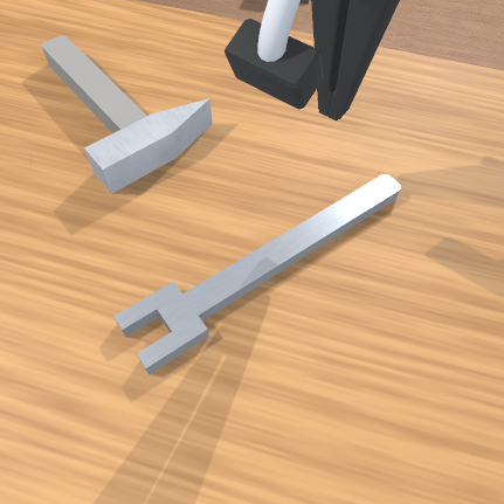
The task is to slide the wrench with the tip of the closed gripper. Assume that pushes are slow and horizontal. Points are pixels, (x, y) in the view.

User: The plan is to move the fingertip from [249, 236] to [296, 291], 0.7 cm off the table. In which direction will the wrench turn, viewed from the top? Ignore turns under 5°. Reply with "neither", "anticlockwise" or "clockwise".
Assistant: clockwise
